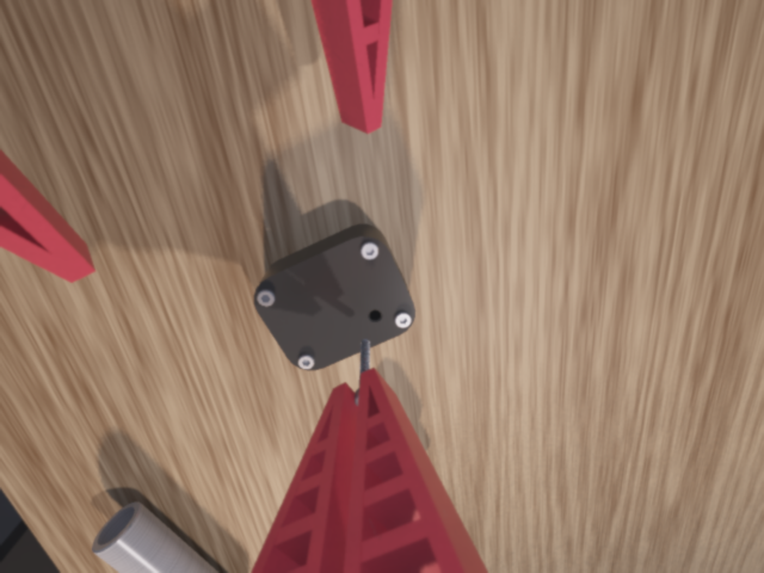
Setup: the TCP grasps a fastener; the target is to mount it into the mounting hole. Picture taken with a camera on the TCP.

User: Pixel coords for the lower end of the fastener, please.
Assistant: [365, 342]

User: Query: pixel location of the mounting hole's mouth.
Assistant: [375, 315]

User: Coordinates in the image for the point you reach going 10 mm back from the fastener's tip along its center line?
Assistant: [364, 362]

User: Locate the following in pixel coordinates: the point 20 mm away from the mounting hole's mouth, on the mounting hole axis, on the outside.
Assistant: [379, 347]

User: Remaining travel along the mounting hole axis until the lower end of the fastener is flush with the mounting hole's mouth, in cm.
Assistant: 1.1 cm

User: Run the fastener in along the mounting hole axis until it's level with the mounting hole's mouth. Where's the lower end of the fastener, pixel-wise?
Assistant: [364, 326]

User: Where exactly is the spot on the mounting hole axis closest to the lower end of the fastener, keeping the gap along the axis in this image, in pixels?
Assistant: [377, 331]

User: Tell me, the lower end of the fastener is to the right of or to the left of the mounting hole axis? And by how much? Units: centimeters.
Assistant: Left, 0.4 cm

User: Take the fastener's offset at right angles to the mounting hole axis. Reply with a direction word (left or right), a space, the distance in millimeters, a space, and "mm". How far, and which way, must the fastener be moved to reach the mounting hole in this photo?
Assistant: right 4 mm

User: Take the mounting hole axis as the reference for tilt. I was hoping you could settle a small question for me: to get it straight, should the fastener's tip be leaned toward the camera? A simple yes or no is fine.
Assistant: No

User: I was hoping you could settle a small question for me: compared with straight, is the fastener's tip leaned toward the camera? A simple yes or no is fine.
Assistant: Yes

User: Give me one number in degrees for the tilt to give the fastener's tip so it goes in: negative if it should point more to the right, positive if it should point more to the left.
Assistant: +3°

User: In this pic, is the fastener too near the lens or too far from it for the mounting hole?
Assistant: Too far

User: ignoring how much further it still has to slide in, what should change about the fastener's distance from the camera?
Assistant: make it closer
